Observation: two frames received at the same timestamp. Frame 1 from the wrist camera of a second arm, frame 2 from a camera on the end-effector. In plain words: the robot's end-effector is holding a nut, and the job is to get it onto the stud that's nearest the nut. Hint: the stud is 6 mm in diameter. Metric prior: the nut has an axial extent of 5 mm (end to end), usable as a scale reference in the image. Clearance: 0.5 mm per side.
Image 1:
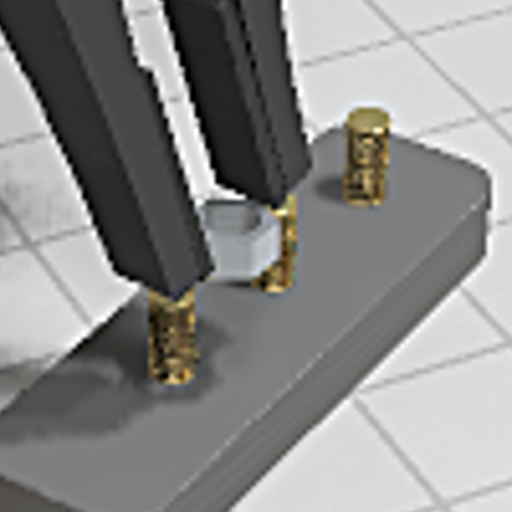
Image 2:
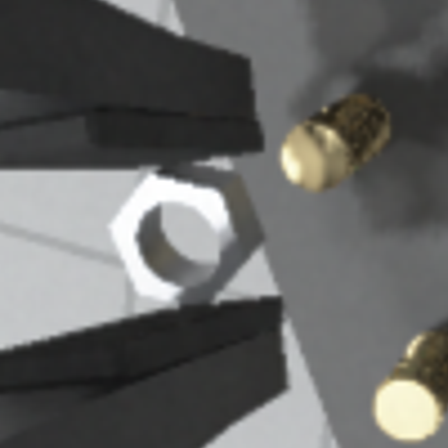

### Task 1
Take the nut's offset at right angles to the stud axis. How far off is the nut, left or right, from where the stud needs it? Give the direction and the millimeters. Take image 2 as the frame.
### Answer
7.0 mm left
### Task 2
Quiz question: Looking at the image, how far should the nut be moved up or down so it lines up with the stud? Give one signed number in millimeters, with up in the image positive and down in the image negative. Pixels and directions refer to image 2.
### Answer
+3.5 mm
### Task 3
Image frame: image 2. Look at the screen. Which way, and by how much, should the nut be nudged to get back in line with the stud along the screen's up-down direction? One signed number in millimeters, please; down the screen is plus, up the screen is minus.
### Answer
-3.5 mm
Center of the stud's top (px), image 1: (171, 292)
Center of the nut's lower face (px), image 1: (230, 258)
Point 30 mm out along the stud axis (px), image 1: (167, 67)
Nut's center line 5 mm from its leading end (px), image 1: (231, 220)
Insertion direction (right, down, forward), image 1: [0.00, 0.67, 0.75]
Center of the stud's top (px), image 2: (314, 157)
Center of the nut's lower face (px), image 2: (201, 221)
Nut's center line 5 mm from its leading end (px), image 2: (177, 243)
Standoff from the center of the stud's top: 7.1 mm
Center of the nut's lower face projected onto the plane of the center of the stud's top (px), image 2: (237, 196)
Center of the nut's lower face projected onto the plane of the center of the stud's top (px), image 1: (230, 308)
